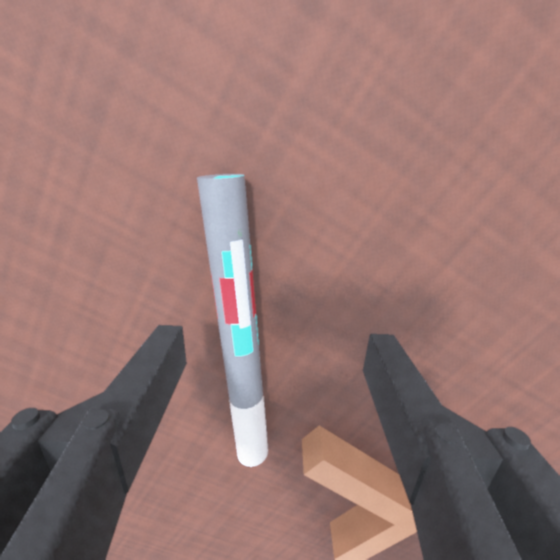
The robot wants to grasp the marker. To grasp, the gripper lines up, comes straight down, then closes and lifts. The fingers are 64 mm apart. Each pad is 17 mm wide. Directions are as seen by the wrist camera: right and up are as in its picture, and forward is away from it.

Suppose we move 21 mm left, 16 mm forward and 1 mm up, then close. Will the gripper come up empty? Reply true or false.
true

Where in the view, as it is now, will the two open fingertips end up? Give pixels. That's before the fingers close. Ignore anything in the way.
[145, 334] and [301, 340]

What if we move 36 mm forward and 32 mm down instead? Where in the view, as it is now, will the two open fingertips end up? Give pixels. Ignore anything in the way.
[209, 395] and [343, 401]

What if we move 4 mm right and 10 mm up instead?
[197, 317] and [378, 324]

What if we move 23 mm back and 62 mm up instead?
[158, 140] and [389, 150]
